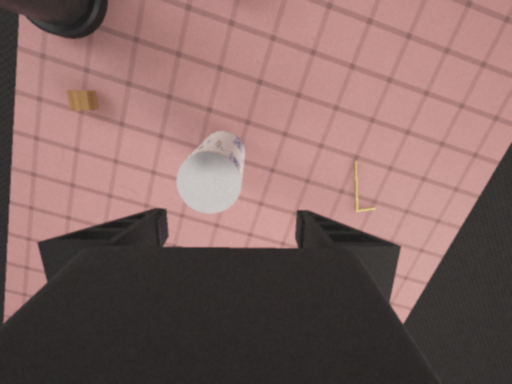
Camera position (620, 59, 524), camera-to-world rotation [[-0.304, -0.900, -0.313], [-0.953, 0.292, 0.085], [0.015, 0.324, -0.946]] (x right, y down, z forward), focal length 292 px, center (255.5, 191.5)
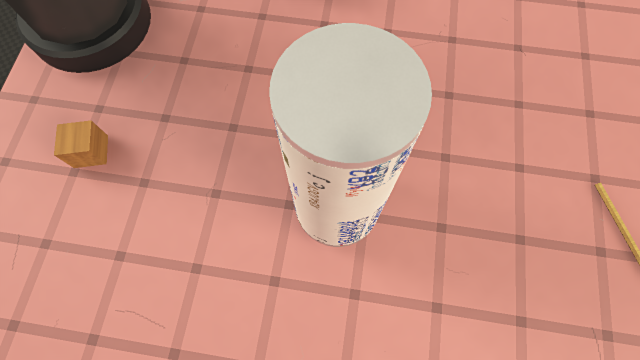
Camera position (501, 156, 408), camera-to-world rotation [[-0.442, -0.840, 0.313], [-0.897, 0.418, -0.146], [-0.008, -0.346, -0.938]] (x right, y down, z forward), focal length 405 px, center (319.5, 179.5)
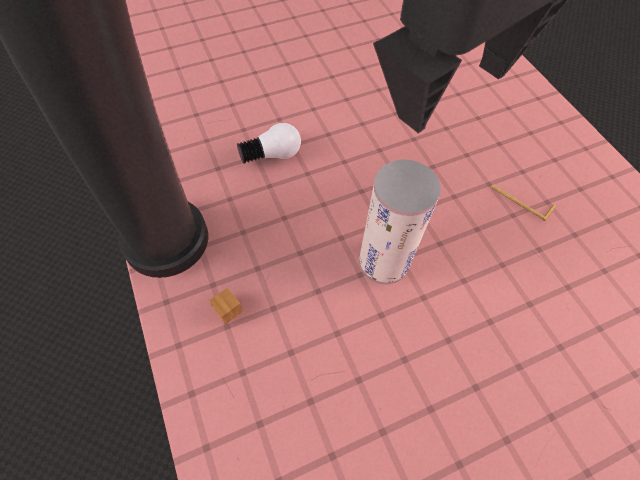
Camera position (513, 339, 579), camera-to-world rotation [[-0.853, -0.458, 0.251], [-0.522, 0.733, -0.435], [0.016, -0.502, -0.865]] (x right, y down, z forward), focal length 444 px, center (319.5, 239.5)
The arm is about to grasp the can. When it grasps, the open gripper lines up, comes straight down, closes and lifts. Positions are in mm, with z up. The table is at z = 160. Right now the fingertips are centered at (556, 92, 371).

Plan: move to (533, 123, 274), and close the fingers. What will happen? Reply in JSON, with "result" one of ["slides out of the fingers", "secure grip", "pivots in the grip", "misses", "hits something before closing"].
{"result": "slides out of the fingers"}

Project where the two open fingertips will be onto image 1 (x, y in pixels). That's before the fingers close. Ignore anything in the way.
(175, 209) and (254, 210)

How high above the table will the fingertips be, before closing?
114 mm

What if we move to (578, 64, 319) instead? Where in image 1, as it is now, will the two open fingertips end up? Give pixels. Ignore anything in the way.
(212, 152) and (315, 154)

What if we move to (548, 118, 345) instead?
(147, 227) and (256, 228)

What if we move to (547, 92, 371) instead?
(174, 235) and (299, 237)

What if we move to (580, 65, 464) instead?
(126, 267) and (430, 270)
